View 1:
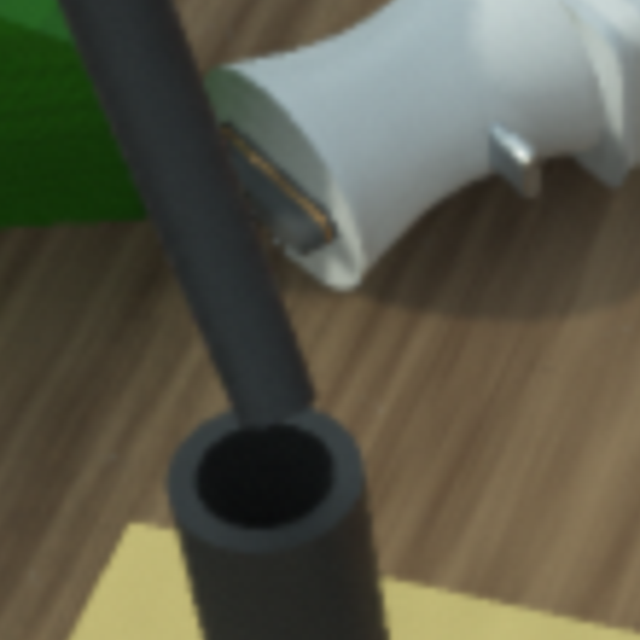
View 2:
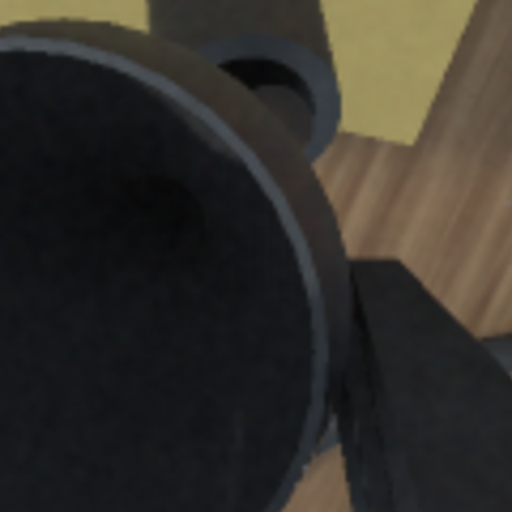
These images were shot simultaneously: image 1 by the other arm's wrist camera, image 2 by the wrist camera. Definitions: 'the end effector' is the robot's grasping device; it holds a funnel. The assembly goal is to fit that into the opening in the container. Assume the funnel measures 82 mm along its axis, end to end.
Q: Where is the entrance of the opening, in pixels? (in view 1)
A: (265, 475)
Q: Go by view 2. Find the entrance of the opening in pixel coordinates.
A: (248, 112)
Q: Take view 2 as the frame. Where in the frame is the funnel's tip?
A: (273, 124)
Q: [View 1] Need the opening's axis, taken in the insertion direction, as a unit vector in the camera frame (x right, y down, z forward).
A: [0.03, 0.54, 0.84]
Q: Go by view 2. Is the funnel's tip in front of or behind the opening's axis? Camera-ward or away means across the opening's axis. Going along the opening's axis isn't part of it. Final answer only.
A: In front
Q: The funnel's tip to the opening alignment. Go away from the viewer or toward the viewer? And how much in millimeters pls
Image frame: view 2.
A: Away, 2.5 mm
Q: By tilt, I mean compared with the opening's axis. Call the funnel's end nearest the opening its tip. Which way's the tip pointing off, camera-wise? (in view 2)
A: Away from the camera.
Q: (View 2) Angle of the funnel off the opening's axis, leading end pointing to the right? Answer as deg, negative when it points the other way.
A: +12
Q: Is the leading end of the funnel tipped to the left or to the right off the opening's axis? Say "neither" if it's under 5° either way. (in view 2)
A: Right
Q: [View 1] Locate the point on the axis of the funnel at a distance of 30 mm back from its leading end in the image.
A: (156, 103)
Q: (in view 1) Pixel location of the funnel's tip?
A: (277, 408)
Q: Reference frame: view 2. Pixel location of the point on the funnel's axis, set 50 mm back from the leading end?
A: (151, 229)
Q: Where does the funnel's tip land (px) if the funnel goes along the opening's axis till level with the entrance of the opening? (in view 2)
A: (267, 89)
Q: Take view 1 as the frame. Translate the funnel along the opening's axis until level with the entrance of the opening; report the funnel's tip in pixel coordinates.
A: (286, 453)
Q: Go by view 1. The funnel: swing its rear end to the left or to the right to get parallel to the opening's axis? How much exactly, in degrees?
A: Right, 11°
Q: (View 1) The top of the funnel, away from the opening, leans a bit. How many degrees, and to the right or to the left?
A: 11° to the left
